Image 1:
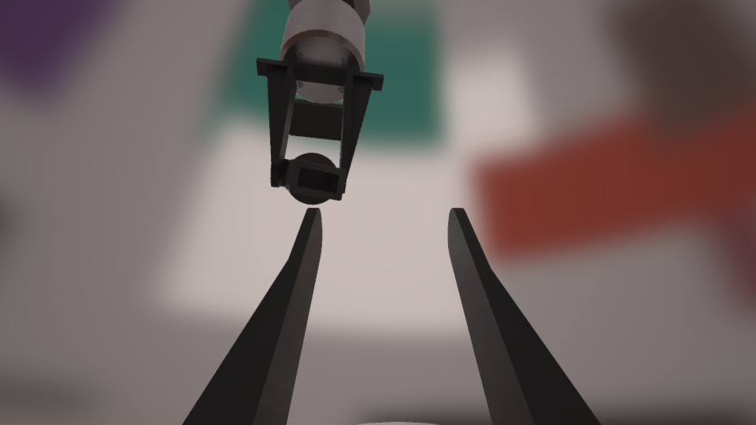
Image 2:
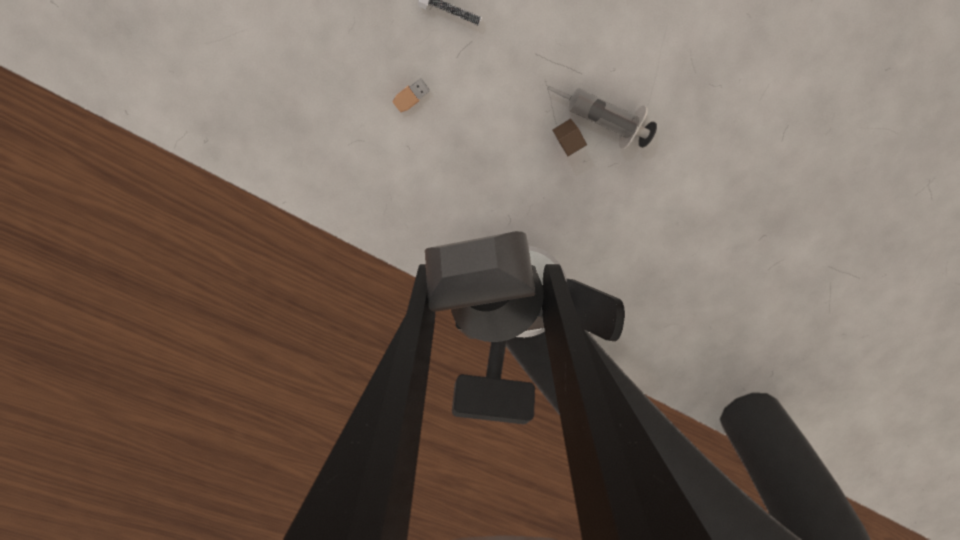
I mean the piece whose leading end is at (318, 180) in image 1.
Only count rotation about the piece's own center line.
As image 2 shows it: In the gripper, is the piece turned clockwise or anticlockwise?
anticlockwise
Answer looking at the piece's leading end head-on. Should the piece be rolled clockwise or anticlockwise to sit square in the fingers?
anticlockwise
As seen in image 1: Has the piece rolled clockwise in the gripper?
yes
